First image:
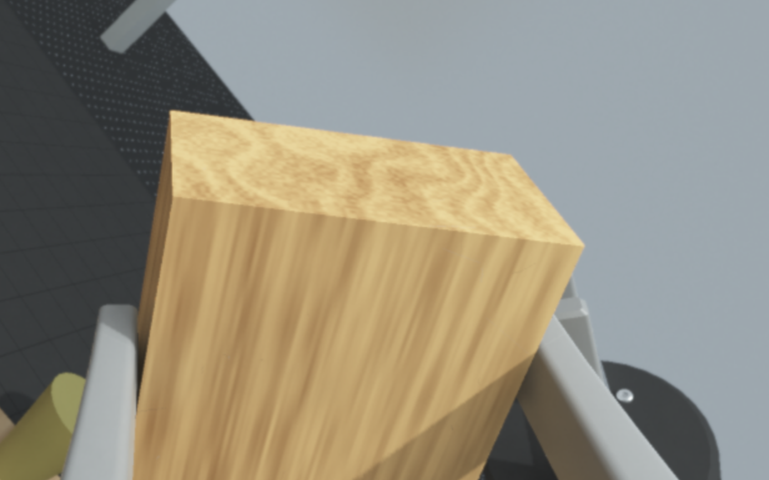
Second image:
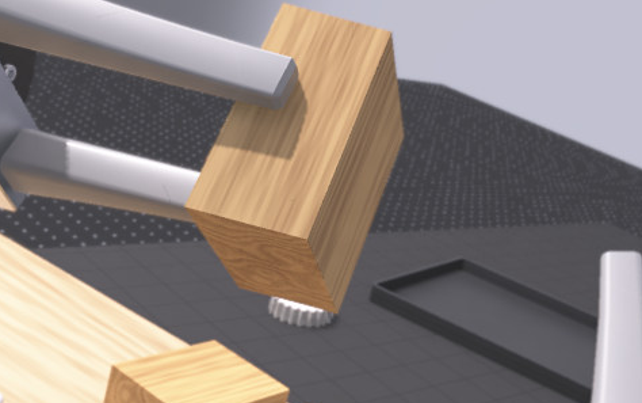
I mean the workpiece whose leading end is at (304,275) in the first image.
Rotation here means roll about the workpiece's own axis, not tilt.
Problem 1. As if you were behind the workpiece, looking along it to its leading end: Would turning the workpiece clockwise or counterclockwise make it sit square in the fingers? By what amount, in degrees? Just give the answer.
counterclockwise, 8°

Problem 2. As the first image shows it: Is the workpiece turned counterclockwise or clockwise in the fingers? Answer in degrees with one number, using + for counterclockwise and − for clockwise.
-8
